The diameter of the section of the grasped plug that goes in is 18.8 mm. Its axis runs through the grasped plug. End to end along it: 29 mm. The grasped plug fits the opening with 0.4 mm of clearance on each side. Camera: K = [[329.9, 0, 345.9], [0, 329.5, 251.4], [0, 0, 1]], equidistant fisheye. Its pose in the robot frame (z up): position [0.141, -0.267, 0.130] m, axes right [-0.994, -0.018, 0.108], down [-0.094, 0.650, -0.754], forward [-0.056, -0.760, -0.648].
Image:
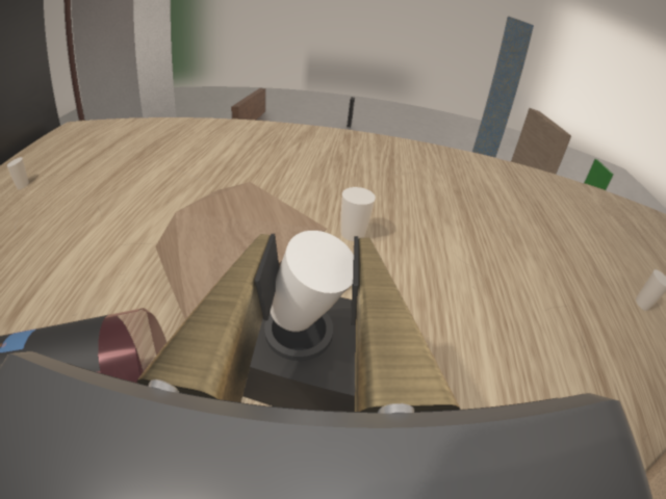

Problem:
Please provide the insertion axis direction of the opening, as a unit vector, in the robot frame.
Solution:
[0.00, 0.00, -1.00]

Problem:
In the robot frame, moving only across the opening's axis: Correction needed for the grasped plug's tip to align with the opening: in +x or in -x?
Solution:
-x

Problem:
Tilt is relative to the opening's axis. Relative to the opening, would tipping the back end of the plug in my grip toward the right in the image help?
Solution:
No

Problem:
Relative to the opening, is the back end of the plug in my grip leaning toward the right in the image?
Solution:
Yes

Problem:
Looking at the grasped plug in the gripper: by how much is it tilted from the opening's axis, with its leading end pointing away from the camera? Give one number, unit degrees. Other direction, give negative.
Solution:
11.4

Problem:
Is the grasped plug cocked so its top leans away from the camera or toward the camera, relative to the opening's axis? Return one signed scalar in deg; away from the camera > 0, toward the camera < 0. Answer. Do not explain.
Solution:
-11.4

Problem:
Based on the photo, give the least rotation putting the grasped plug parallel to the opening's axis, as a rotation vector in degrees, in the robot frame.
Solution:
[9, 17, 0]

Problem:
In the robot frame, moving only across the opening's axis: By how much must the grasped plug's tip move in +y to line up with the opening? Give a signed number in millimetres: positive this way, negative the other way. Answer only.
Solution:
-0.1

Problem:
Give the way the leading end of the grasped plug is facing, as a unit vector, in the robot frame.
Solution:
[0.30, -0.15, -0.94]
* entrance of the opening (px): (298, 327)
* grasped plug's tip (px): (292, 309)
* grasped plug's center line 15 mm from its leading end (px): (306, 286)
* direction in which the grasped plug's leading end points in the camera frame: [-0.39, 0.58, 0.71]
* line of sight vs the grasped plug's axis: 31.4°
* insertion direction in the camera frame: [-0.11, 0.75, 0.65]
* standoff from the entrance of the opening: 9.9 mm
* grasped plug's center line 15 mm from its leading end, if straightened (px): (292, 278)
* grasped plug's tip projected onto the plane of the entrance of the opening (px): (293, 326)
